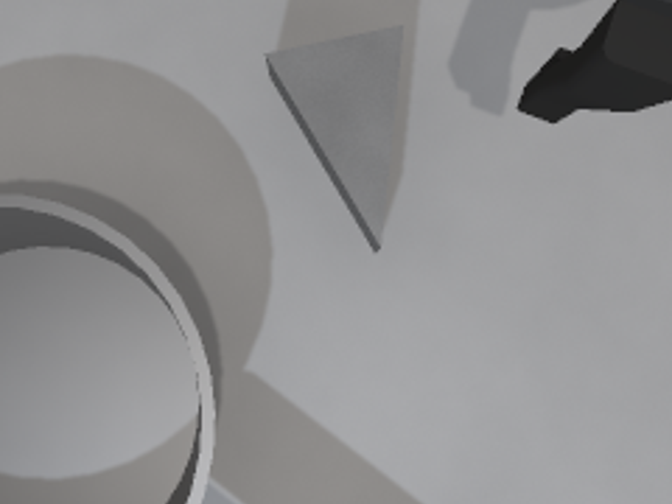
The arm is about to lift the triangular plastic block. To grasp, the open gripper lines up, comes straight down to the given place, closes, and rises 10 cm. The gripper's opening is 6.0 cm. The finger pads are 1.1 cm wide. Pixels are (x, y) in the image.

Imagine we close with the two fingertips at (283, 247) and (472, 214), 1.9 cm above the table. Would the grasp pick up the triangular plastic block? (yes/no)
yes
